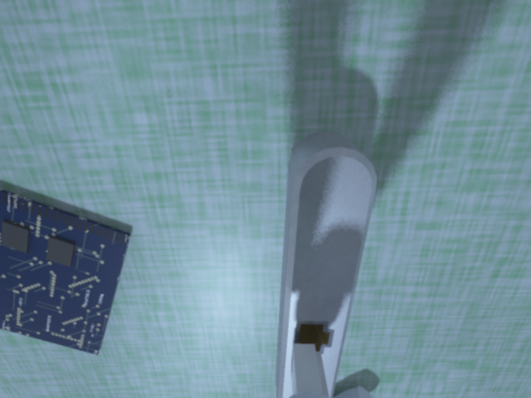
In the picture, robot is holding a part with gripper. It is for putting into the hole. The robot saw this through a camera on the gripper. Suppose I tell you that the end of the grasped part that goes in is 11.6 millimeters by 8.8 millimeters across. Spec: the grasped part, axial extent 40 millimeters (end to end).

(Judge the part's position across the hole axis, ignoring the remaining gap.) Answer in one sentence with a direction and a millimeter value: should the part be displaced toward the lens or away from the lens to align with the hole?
It should be displaced 4.6 mm toward the lens.

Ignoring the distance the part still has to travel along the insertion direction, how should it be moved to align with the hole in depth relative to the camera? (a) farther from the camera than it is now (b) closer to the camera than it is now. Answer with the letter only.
b

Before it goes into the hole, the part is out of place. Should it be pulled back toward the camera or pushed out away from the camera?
Pulled back

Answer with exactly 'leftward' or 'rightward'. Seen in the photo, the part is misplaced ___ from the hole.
leftward

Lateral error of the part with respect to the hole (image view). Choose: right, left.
Left
